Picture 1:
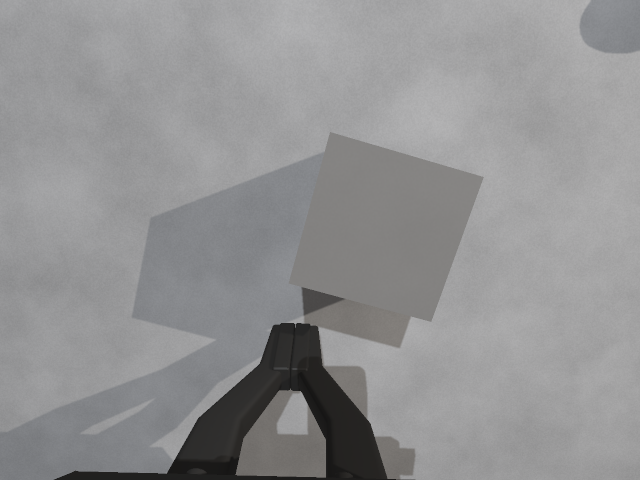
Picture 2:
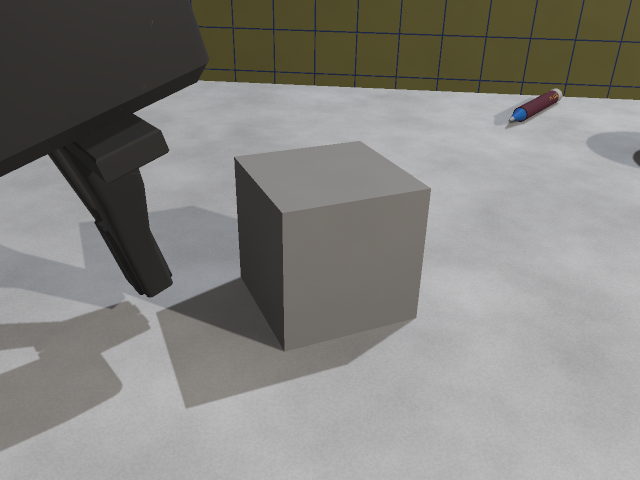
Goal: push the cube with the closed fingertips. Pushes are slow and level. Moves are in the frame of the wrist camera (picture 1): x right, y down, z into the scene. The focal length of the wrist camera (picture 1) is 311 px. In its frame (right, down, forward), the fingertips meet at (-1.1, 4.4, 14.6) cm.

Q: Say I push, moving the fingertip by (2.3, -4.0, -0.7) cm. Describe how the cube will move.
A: It slides along with almost no turn.

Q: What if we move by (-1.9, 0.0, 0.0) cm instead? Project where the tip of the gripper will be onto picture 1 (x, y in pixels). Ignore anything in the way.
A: (254, 333)

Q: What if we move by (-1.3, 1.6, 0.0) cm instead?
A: (268, 367)

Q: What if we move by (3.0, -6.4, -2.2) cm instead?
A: (365, 187)
